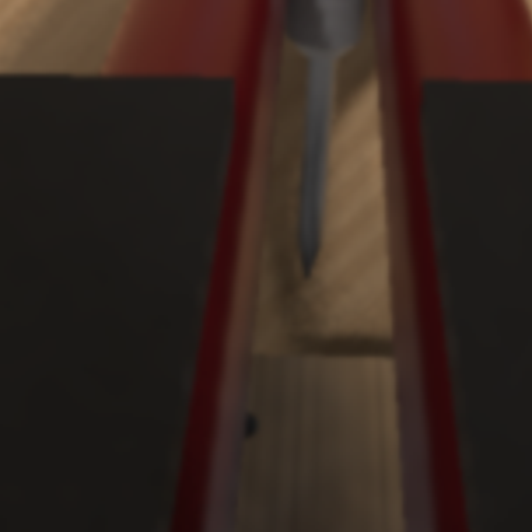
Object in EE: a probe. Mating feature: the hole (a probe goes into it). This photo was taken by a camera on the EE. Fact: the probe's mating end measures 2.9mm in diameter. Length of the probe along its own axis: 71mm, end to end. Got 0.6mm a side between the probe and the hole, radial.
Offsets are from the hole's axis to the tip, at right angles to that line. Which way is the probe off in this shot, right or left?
It's off to the right.
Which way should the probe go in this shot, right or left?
It should go left.
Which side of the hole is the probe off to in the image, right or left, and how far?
Right, 6.2 mm
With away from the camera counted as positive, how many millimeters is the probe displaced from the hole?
17.2 mm
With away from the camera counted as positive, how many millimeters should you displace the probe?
-17.2 mm
